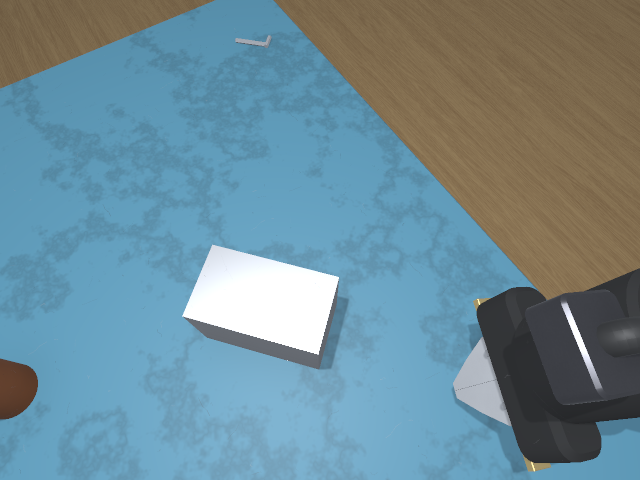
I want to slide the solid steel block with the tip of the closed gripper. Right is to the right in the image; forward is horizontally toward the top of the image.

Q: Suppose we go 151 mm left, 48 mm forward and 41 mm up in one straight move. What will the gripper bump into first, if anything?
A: The solid steel block
